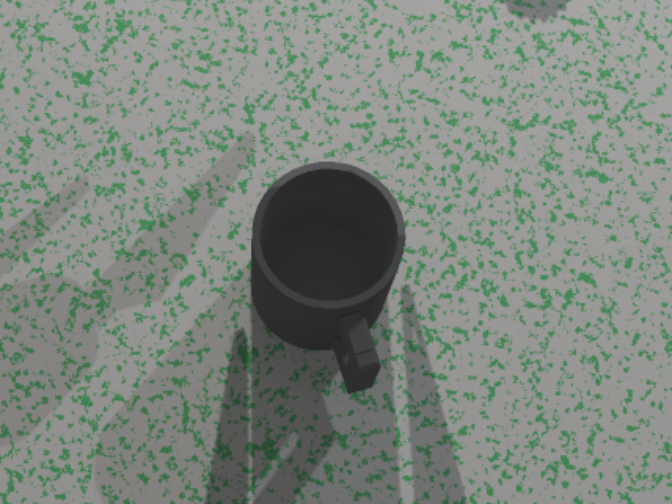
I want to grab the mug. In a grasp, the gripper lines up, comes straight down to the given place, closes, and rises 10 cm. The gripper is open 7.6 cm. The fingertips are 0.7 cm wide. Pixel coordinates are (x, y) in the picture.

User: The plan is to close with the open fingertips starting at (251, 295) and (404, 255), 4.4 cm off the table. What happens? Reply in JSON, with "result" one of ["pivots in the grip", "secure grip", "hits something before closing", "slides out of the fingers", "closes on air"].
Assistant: {"result": "secure grip"}
